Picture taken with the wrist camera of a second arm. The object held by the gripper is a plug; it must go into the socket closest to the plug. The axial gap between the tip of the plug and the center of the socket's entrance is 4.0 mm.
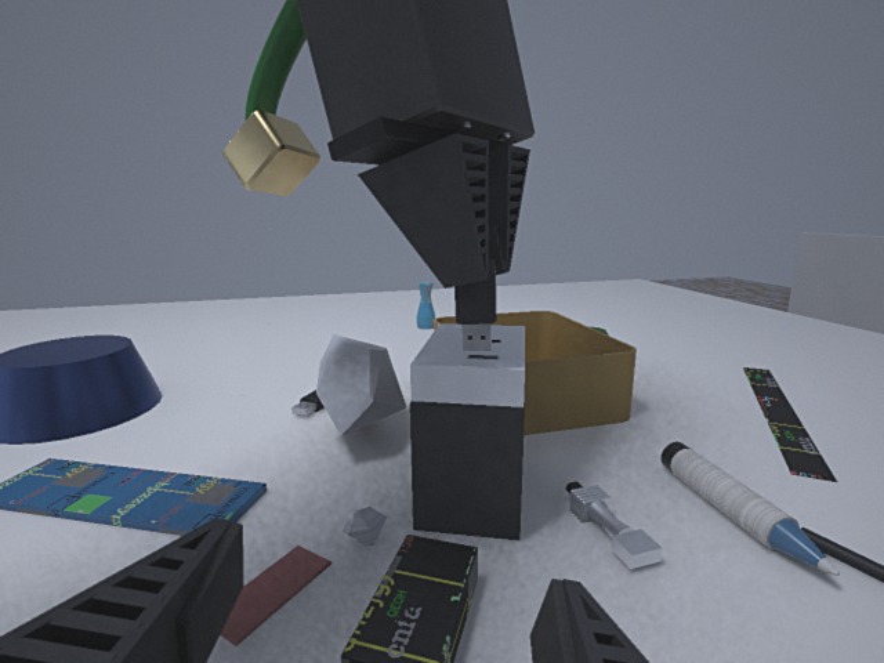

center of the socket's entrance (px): (483, 357)
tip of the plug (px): (477, 349)
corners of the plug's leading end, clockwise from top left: (463, 348), (491, 348), (491, 351), (462, 351)
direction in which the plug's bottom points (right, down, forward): [0.05, 0.97, 0.24]
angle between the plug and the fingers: 13°
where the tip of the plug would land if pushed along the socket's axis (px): (477, 358)
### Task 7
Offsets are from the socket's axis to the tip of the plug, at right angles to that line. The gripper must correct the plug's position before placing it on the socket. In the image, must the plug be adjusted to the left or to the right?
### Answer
To the right
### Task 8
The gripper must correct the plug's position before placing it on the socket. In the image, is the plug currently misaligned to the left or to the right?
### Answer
To the left
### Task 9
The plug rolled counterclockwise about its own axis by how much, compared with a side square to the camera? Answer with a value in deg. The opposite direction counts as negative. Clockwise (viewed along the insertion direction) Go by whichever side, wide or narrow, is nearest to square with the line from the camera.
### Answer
-4
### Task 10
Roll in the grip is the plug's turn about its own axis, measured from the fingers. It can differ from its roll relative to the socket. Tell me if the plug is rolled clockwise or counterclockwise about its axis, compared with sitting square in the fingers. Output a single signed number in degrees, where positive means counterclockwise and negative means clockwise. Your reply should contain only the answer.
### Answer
23
